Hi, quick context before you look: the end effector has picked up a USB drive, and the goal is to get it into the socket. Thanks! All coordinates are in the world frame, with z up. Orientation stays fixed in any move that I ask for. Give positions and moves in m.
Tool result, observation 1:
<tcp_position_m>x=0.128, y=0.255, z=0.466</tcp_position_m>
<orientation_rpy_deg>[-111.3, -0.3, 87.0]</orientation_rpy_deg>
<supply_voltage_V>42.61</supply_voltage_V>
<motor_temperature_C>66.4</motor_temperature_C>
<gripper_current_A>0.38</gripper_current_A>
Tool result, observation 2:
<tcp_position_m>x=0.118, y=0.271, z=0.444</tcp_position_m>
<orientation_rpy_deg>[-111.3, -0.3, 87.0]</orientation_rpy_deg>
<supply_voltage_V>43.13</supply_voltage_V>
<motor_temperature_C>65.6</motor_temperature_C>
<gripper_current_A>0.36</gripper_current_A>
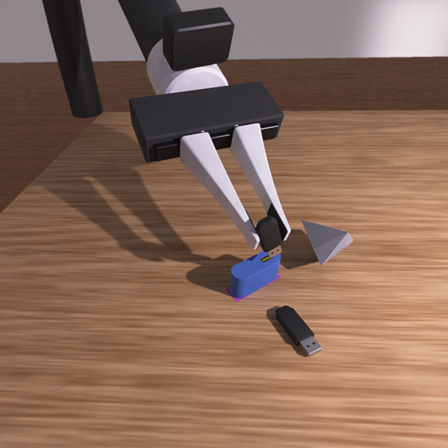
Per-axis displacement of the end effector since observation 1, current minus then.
x=-0.010, y=0.016, z=-0.022
